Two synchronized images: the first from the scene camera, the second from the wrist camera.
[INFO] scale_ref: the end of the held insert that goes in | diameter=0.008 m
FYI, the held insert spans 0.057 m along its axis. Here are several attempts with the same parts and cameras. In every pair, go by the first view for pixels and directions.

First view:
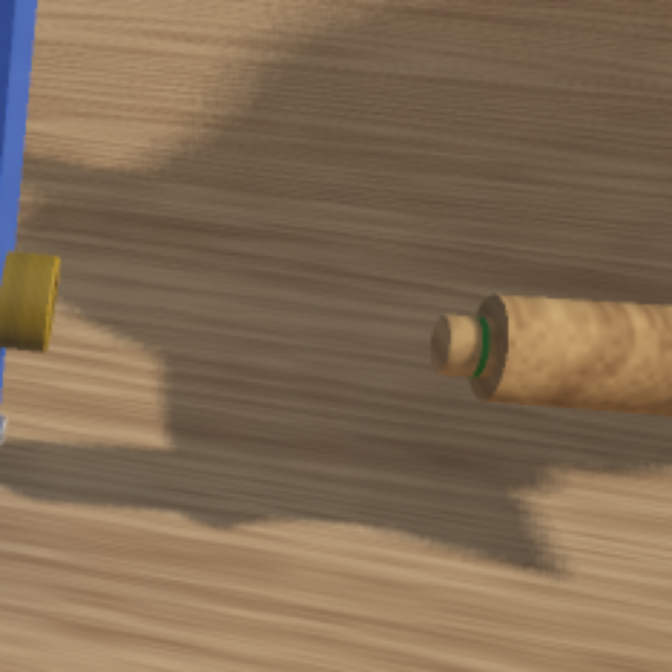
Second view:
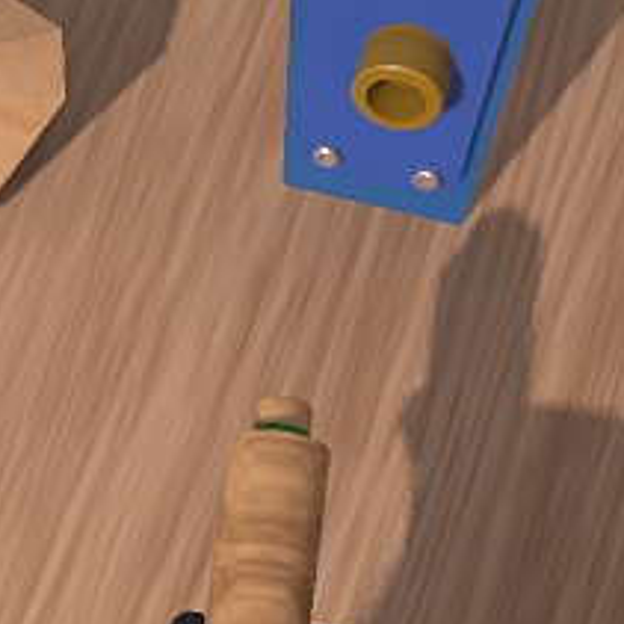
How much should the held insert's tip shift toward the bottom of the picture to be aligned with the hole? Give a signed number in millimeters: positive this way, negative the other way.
1
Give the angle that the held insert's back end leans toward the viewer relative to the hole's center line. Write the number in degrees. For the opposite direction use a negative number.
-8
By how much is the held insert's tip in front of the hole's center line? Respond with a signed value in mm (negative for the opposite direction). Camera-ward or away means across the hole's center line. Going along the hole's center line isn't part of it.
4
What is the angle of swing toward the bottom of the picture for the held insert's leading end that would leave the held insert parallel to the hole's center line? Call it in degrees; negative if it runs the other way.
-3

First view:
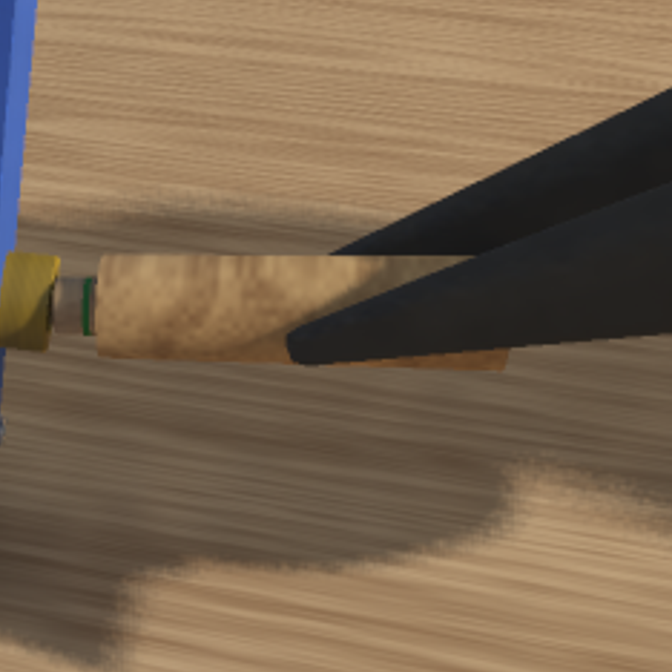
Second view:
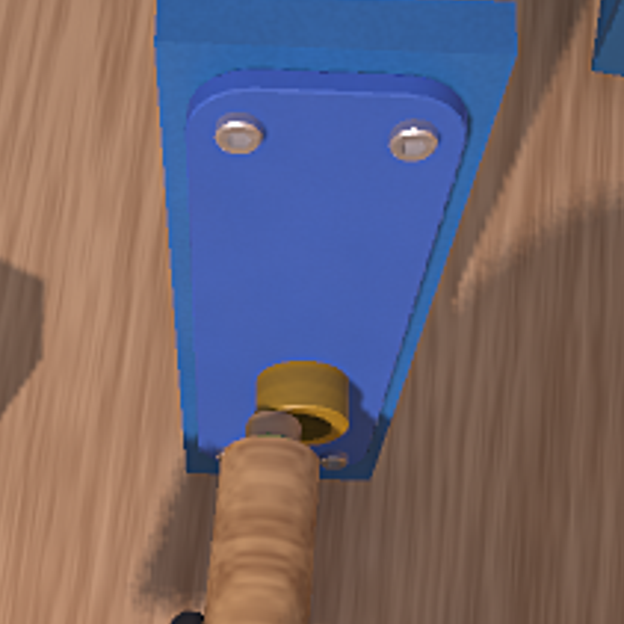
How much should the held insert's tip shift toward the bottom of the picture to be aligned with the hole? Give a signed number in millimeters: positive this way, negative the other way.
0
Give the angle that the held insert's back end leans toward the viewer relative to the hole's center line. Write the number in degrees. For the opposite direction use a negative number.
6
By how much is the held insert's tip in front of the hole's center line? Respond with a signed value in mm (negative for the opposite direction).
5
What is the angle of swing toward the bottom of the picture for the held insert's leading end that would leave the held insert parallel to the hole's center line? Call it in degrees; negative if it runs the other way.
-6

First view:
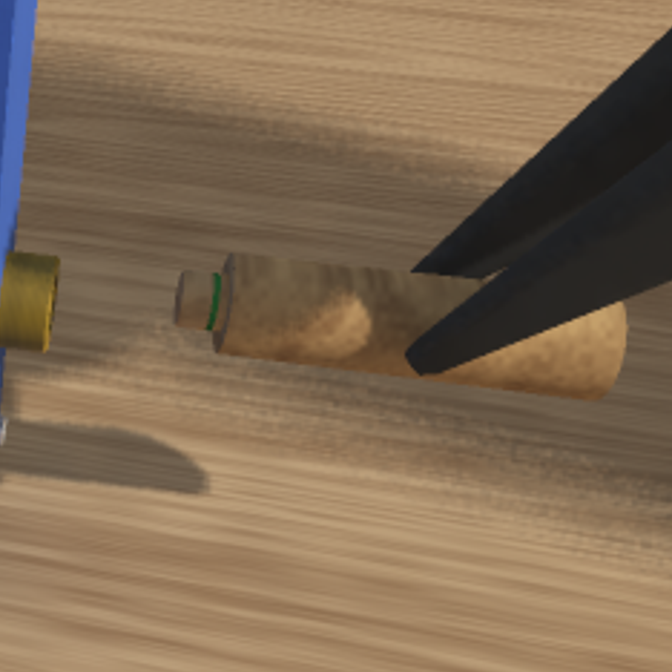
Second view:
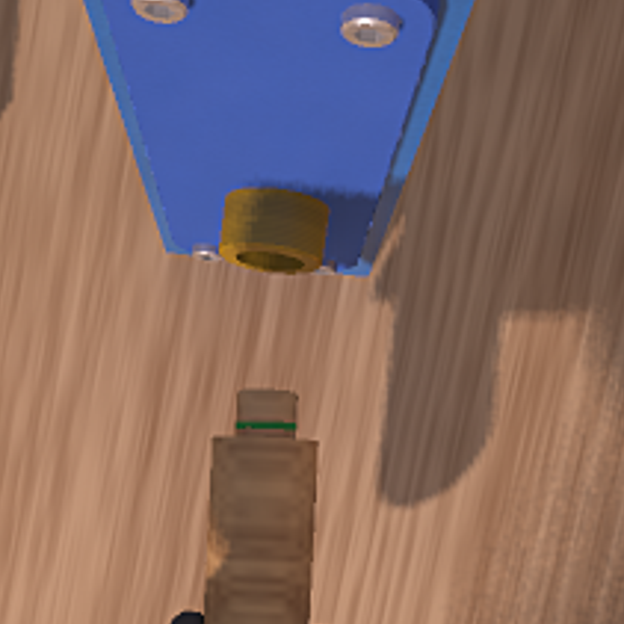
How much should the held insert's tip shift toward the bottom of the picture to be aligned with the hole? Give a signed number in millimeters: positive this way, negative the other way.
3
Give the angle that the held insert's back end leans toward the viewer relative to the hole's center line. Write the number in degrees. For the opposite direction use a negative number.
-5
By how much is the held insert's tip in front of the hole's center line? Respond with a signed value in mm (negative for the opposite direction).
-1
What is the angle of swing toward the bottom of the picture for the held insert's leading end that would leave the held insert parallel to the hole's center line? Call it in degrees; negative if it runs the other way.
0

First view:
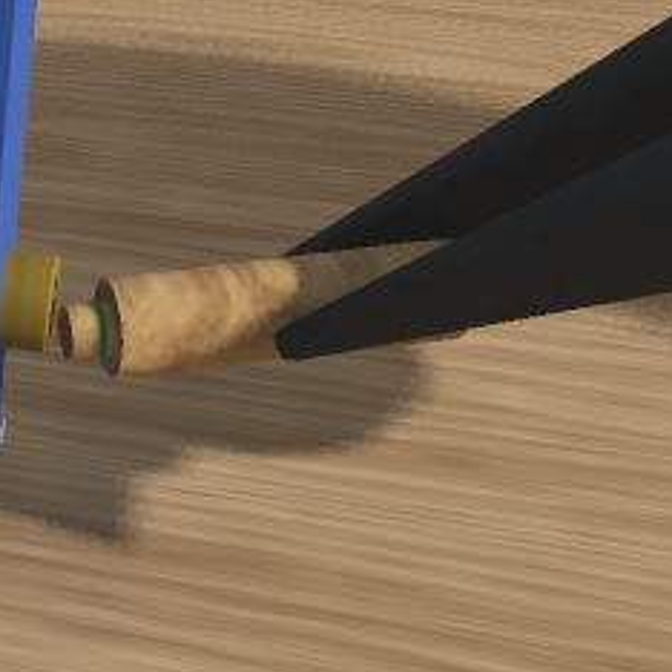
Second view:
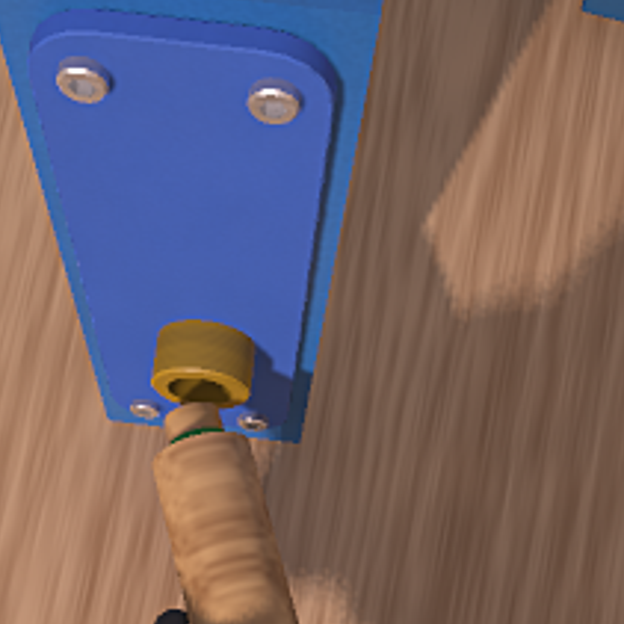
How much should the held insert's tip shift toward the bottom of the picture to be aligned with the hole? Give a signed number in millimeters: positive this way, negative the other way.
-4
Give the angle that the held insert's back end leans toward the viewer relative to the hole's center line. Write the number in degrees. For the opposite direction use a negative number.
-17
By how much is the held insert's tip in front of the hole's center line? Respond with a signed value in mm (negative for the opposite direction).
-1
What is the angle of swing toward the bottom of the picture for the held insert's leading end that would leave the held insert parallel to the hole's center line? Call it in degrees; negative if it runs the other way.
-13

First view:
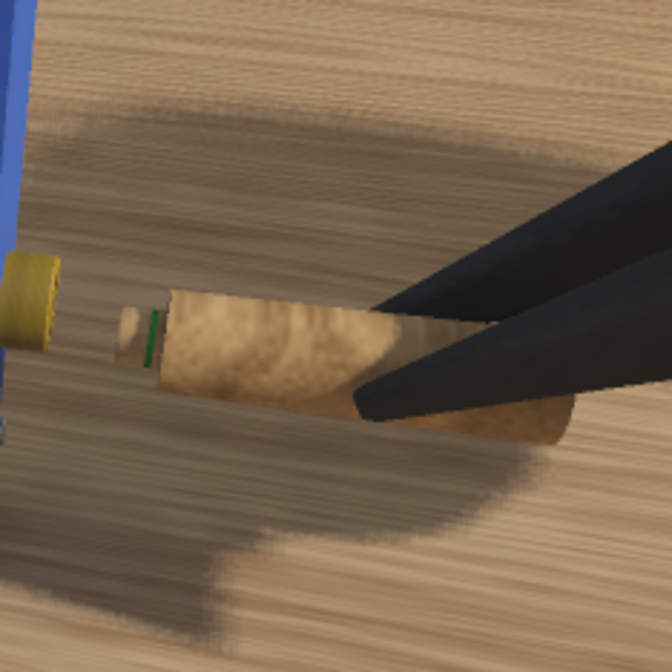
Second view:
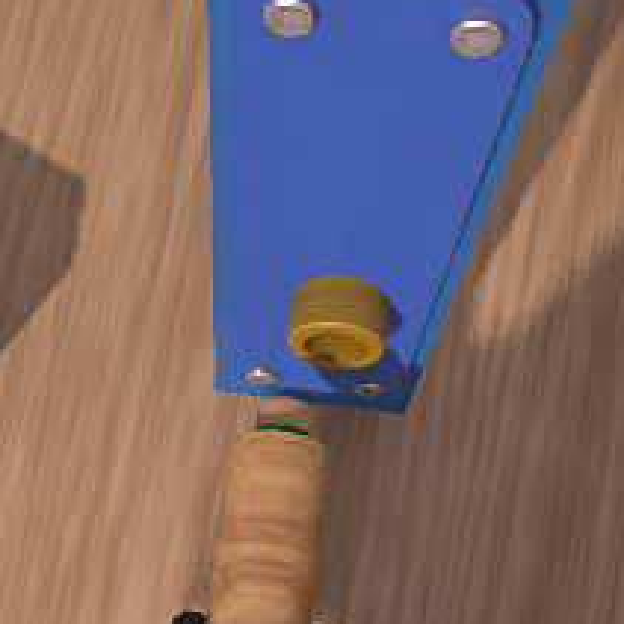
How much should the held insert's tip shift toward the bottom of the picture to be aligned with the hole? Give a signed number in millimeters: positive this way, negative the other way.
-3
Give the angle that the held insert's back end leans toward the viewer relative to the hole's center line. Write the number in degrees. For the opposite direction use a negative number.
0
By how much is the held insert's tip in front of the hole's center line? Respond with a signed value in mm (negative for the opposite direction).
5
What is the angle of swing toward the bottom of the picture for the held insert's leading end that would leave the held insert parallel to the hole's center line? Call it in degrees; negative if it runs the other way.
0
